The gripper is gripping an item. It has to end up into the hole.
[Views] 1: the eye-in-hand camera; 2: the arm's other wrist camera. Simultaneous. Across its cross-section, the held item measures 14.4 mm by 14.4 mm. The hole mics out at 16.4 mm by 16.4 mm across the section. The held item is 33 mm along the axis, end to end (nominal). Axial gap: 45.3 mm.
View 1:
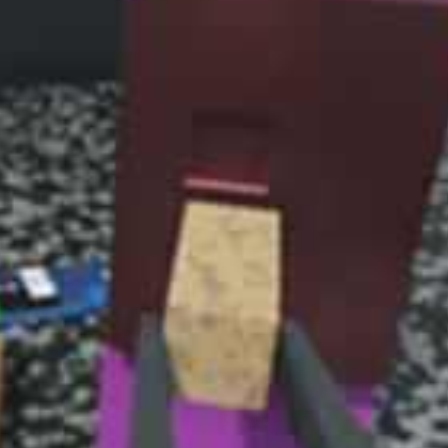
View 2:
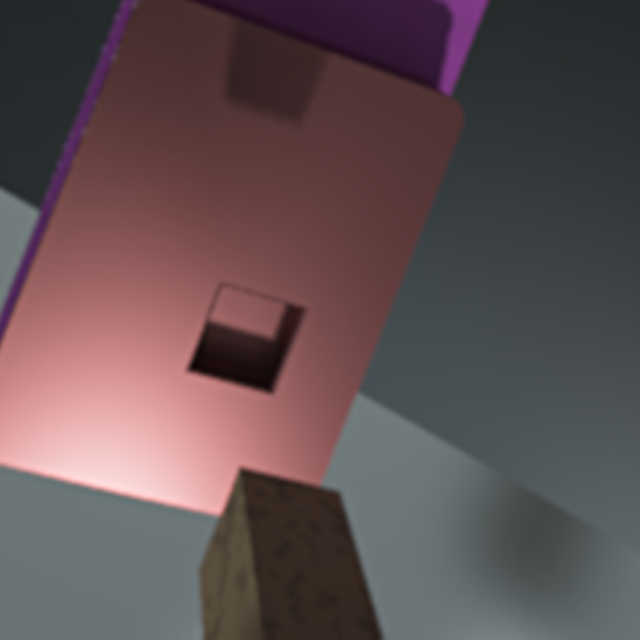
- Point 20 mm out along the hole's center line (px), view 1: (225, 188)
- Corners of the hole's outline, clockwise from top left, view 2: (222, 286), (304, 310), (272, 392), (189, 369)
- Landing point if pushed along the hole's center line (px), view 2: (238, 342)
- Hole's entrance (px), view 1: (230, 149)
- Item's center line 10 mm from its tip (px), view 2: (281, 593)
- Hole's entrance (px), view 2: (247, 339)
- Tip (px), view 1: (227, 246)
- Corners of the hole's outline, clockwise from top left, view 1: (195, 108), (276, 116), (265, 189), (187, 181)
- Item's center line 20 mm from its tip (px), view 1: (220, 309)
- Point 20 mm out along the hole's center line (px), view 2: (260, 406)
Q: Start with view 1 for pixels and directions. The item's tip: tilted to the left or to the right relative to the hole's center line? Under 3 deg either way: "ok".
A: ok
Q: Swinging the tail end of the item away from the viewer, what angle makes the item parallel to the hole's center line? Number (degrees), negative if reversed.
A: 0
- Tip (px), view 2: (270, 529)
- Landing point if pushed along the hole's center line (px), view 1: (238, 145)
